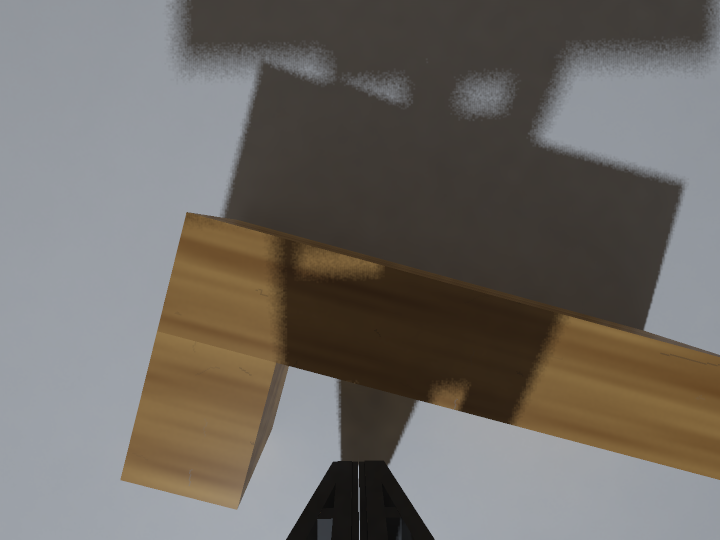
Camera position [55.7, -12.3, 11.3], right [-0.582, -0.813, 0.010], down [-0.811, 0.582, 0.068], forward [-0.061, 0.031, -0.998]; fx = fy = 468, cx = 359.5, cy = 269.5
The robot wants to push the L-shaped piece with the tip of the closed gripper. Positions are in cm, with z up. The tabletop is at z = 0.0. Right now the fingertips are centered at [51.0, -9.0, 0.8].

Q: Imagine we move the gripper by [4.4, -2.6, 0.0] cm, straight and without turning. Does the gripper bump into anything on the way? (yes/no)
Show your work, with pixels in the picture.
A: Path of the gripper's tip: [358, 488] to [337, 268]
Height above the table: 0.8 cm to 0.8 cm
After 2.4 cm, a finger hits the L-shaped piece at [415, 397].
Answer: yes

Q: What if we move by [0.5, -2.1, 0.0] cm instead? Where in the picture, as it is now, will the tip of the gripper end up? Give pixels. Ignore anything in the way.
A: [421, 419]

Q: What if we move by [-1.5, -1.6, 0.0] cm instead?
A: [453, 498]
